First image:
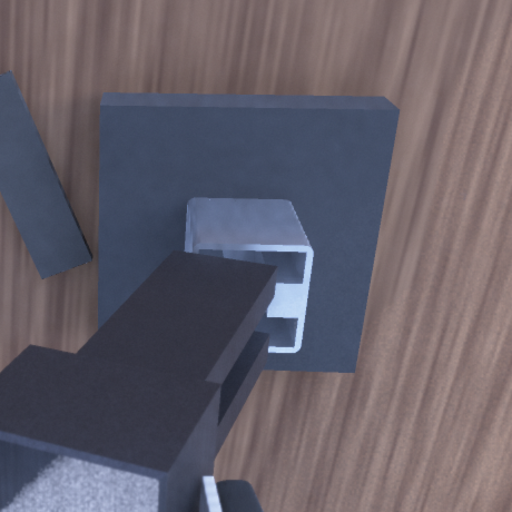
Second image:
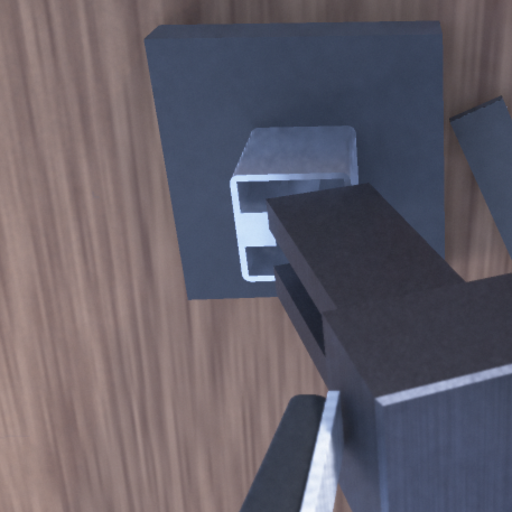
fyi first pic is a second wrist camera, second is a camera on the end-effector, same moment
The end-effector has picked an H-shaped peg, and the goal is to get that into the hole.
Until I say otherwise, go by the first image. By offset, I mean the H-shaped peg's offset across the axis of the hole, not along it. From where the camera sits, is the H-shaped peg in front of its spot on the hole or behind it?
in front
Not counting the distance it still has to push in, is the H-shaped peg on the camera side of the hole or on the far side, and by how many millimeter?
On the camera side, 2.5 mm.
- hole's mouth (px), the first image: (247,299)
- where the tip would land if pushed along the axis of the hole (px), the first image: (219,297)
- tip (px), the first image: (220,306)
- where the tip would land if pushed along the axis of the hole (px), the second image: (324,229)
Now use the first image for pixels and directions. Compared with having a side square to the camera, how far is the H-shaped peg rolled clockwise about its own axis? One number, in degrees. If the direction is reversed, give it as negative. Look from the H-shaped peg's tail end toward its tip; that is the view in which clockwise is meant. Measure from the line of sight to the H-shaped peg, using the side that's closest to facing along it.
-28
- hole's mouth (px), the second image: (295,228)
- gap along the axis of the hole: 6.1 mm
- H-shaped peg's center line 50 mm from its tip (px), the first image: (157,394)
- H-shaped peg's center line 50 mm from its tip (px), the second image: (385,324)
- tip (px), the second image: (322,238)
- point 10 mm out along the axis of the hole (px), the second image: (291,244)
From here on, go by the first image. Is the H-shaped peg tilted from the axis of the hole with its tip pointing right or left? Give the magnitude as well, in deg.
right, 19 deg
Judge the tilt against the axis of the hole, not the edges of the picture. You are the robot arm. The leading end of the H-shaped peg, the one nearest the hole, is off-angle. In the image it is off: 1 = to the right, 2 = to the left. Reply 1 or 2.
1
